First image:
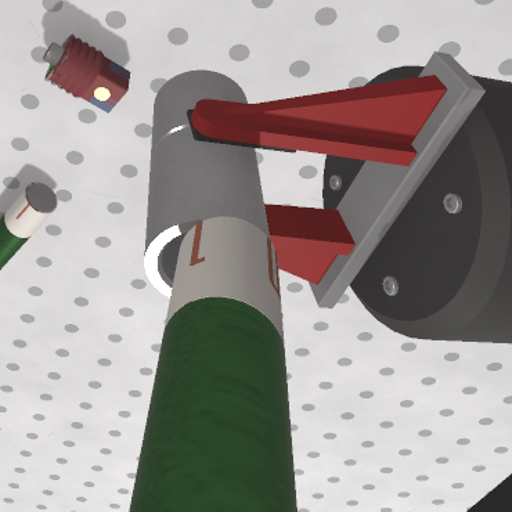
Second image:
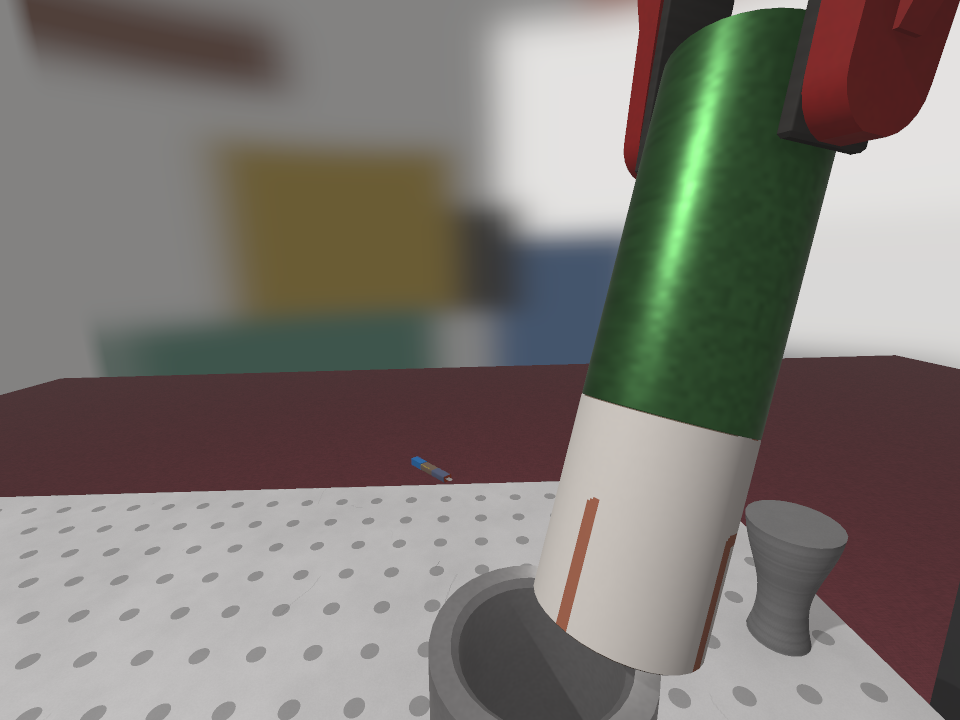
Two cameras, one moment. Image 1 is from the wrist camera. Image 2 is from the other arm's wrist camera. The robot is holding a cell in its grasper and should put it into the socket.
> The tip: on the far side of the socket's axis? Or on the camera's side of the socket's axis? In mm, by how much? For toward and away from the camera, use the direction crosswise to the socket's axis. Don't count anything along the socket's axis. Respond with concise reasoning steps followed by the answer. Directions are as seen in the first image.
The first image: tip at (227, 260), socket at (208, 265)
The second image: tip at (613, 614), socket at (540, 640)
Let g be the gap along the axis, d the offset away from the first image's camera, and s the offset to the right in the first image
s ≈ 4.3 mm
In the first image it looks -1.1 mm out along the axis: 0.78 g + 0.63 d - 0.01 s = -1.1
In the second image it looks 3.9 mm out along the axis: 0.71 g - 0.37 d - 0.6 s = 3.9
Solving: g = 5.0 mm, d = -7.9 mm
Answer: 7.9 mm to the camera's side
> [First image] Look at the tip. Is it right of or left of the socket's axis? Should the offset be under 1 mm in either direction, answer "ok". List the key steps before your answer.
Tip at (227, 260), socket at (208, 265)
Gap along the axis ≈ 5.1 mm
Pushed straight in, it lands at (226, 241)
Its miss has a component of 19.4 px right
Scale that way ≈ 4.47 px/mm
Offset = 19.4 / 4.47 = 4.3 mm
Answer: Right
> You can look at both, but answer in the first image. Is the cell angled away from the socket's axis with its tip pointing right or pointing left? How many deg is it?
5° right
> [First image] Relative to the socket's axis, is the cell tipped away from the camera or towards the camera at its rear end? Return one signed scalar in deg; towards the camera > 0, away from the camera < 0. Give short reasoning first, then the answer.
If it were straight, the cell would be seen about 51° from end-on
It's seen about 34° from end-on
Its rear end leans 51 - 34 = 17° towards the camera, so its tip points away from the camera
Answer: 17
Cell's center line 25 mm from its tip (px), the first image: (223, 345)
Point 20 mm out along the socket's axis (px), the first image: (212, 350)
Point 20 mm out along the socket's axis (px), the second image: (545, 503)
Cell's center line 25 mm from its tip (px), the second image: (662, 423)
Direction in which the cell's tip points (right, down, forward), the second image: [-0.24, 0.97, 0.01]
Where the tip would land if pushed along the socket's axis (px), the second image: (611, 647)
